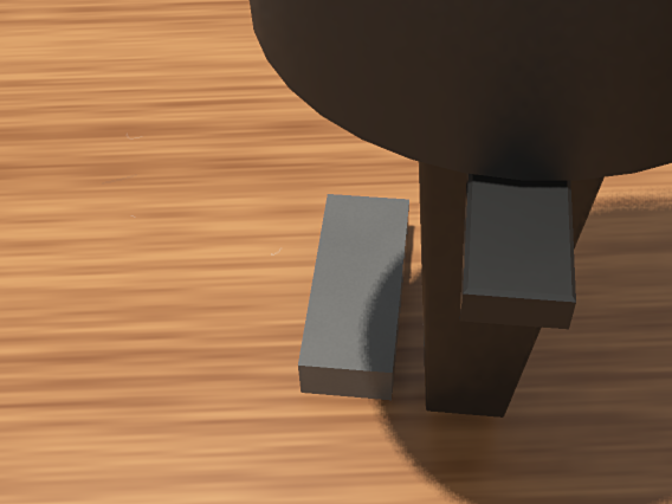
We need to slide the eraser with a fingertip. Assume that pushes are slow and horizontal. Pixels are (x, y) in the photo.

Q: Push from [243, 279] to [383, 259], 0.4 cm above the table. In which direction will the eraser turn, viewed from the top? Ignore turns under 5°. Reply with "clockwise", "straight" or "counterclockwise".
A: clockwise
